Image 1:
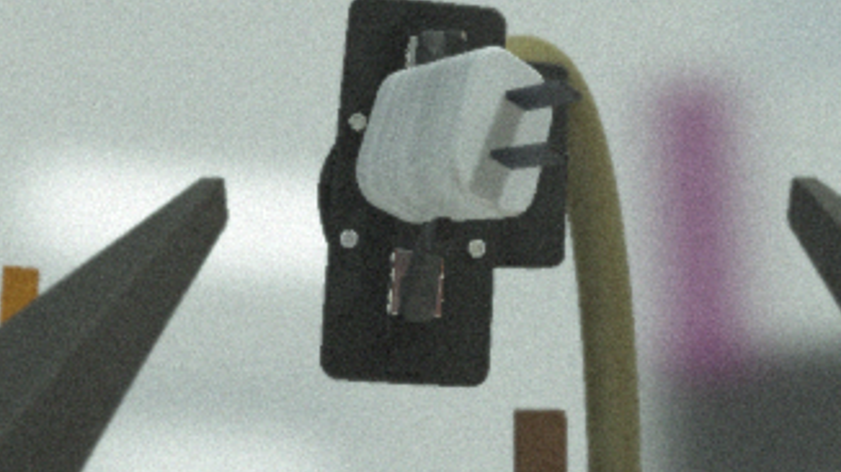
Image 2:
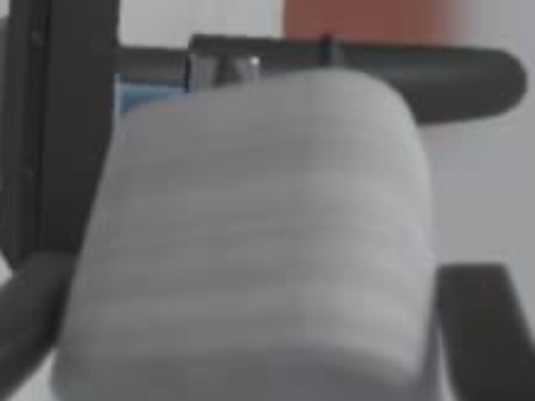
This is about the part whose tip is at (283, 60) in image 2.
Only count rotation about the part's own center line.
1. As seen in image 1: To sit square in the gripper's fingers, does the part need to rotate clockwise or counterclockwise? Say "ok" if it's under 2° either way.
counterclockwise
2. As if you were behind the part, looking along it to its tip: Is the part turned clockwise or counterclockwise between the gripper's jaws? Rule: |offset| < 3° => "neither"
counterclockwise
